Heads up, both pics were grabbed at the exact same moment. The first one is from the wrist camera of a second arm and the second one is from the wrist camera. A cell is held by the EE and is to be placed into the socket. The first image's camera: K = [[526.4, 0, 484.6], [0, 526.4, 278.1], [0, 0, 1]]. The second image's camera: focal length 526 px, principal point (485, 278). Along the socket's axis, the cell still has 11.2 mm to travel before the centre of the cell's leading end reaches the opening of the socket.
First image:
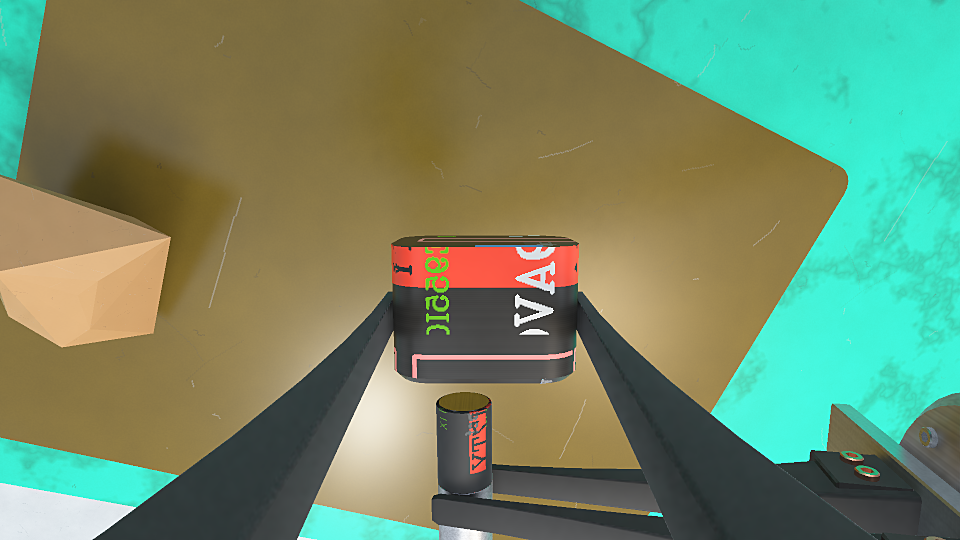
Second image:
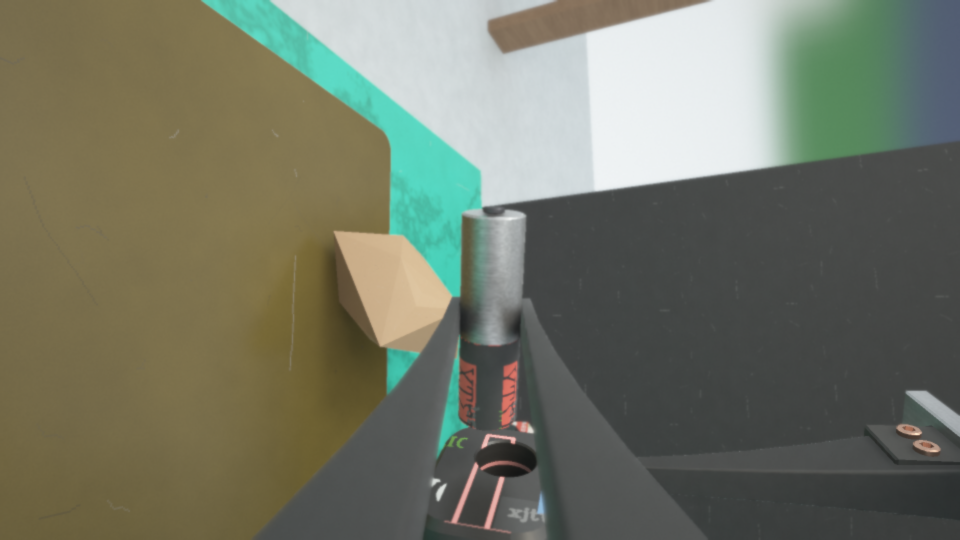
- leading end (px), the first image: (463, 401)
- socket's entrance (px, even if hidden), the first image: (459, 365)
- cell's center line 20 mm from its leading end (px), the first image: (464, 473)
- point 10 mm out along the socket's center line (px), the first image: (459, 404)
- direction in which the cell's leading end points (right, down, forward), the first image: [-0.01, -0.99, -0.15]
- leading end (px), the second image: (487, 416)
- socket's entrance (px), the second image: (506, 457)
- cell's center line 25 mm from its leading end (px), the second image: (490, 319)
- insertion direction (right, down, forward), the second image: [-0.02, 0.97, 0.25]
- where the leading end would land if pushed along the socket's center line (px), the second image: (486, 456)
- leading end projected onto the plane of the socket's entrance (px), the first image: (463, 359)
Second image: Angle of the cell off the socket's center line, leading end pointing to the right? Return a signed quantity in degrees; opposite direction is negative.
0
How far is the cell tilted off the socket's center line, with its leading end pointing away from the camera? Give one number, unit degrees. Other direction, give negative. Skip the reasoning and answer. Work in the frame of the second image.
1
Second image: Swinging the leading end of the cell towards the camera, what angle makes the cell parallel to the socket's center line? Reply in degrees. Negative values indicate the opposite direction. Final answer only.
1
